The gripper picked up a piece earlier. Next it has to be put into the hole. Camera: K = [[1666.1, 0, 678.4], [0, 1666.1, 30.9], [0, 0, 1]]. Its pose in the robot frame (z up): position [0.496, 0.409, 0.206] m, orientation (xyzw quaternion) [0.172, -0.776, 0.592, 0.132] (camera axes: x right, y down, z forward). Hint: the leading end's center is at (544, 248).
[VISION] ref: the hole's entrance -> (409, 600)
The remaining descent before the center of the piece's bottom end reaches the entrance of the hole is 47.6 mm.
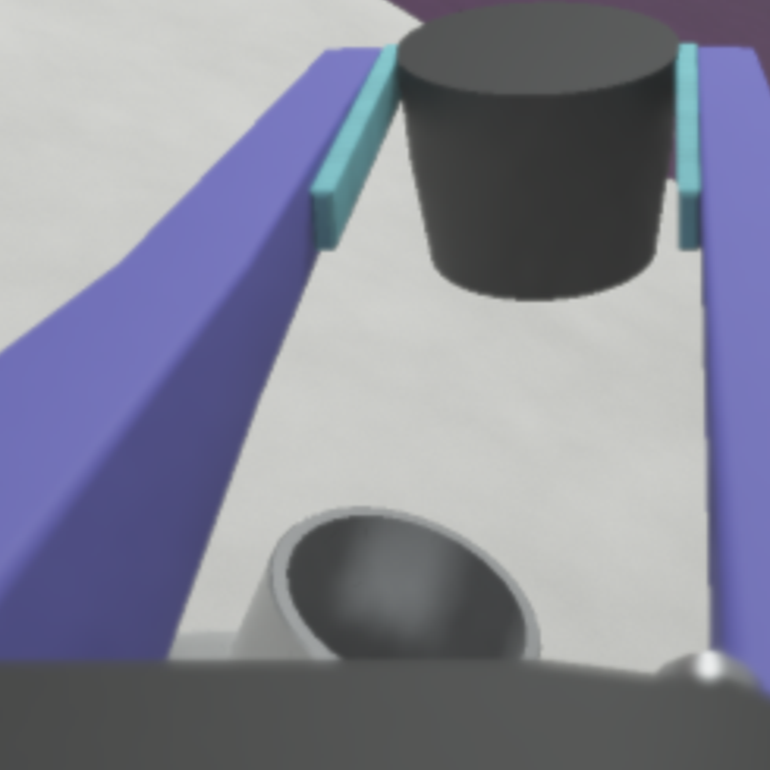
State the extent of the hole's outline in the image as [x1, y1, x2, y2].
[286, 515, 526, 695]
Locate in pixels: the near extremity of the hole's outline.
(373, 678)
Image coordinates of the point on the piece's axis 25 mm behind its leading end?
(538, 50)
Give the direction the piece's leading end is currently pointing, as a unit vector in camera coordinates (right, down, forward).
[0.00, 0.95, 0.32]
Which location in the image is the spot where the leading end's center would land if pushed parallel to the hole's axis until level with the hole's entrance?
(398, 564)
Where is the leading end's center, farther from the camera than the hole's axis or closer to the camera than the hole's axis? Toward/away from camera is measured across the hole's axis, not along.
farther
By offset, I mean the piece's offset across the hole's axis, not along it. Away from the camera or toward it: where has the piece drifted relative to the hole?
Away from it
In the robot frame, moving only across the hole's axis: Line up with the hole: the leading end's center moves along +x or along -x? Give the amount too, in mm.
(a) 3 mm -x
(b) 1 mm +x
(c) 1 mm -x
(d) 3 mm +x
a
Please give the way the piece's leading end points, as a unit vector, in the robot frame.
[-0.40, -0.08, -0.91]
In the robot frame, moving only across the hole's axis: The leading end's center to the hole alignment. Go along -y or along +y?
+y
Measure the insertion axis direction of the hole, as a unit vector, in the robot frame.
[0.00, 0.00, -1.00]
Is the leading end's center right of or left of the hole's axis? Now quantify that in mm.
left, 3 mm
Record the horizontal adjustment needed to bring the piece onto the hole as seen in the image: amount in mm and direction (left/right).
3 mm right
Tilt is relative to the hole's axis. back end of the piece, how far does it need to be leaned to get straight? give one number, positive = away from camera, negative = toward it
+5°
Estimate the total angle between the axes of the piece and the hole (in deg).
24°
